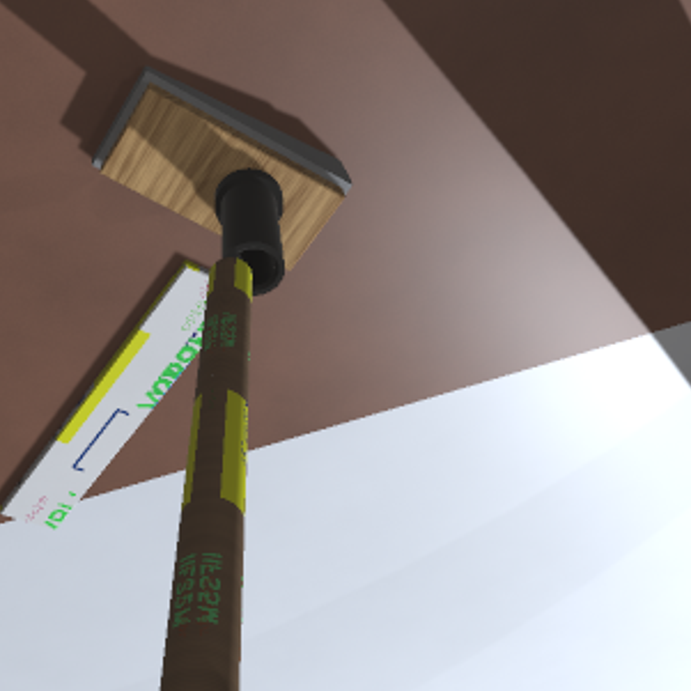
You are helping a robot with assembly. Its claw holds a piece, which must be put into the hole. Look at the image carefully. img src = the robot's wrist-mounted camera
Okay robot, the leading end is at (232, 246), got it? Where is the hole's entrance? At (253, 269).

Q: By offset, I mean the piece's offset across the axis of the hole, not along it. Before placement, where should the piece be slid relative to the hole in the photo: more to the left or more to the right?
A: It should be slid more to the right.
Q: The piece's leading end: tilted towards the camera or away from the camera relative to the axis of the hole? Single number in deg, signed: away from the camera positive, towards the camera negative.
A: 0.3
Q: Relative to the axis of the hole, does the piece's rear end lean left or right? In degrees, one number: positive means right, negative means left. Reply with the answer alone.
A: -3.0
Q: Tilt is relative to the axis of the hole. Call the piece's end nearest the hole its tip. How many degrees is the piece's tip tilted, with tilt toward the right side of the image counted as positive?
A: 3.0°
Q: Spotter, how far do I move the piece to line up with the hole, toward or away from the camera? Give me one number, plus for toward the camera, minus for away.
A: -7.3 mm
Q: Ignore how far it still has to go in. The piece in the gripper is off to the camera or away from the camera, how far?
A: To the camera, 7.3 mm.
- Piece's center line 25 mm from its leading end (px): (228, 306)
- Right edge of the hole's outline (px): (275, 268)
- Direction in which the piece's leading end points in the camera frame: [0.07, -0.44, 0.89]
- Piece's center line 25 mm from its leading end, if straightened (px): (234, 306)
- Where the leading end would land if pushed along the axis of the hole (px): (232, 244)
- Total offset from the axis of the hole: 8.7 mm
